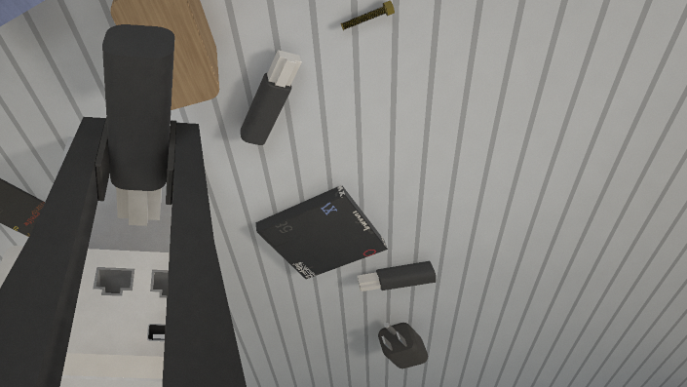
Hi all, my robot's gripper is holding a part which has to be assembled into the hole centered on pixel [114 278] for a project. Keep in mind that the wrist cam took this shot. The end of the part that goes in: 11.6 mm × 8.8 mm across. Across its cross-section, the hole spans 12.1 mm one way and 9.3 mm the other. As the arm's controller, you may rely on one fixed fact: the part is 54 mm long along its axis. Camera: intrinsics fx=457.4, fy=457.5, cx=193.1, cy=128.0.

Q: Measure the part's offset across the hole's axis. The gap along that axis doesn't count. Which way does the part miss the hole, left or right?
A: right

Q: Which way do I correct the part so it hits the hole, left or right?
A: left

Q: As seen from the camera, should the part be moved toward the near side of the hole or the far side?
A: far

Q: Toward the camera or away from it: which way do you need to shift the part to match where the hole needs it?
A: Away
